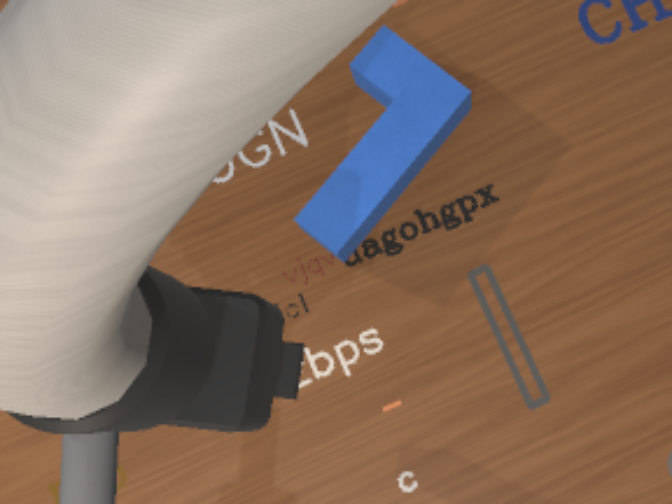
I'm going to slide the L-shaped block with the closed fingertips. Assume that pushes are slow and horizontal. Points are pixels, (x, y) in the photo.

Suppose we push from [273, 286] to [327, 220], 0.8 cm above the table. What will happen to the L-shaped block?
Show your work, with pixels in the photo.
In the photo, it goes mostly up.
The center of mass is at [387, 142]. Projected to the push's height, it's at [388, 146].
The push's line passes through the center of mass.
Pushing up, through the center of mass, slides it with almost no turn.
Answer: It slides along with almost no turn.
